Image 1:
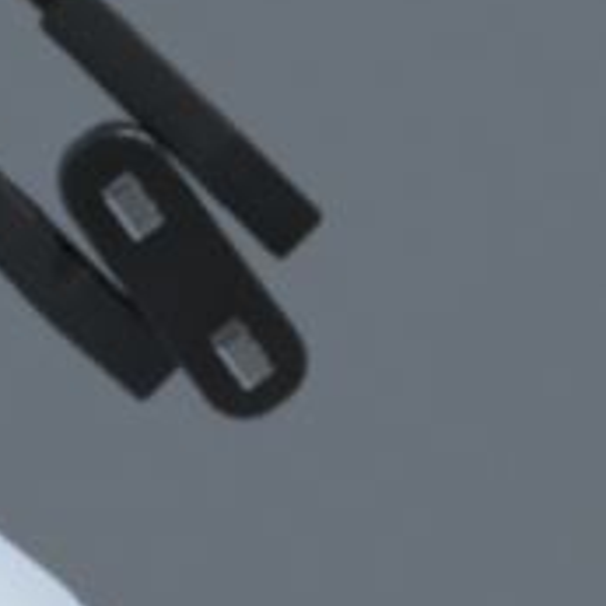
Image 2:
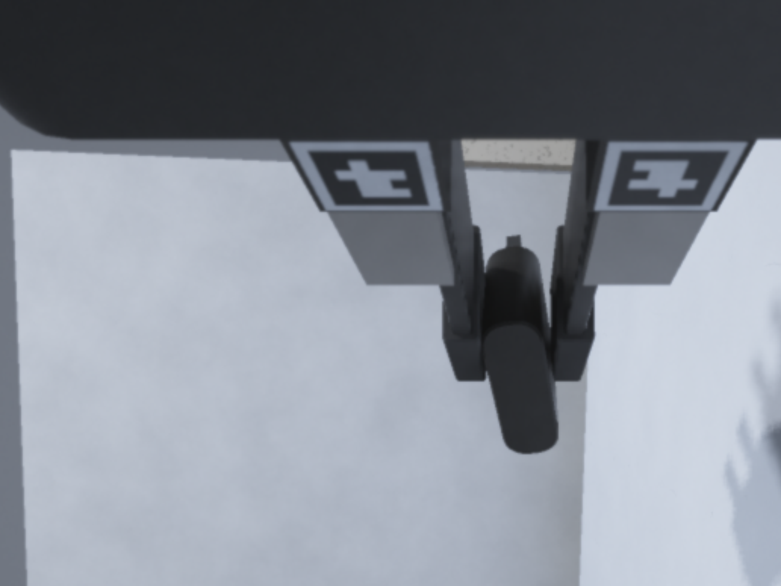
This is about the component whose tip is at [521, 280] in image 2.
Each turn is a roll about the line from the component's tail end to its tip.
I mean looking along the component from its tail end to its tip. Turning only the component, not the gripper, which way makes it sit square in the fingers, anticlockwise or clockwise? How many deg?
Clockwise, 9°
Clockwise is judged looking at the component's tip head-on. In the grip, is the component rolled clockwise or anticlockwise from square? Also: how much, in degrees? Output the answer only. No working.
Clockwise, 9°
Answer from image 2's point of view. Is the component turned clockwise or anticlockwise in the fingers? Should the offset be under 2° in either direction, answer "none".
Anticlockwise
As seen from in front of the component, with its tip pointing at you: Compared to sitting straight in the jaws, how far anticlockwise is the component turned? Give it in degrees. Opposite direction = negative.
-9
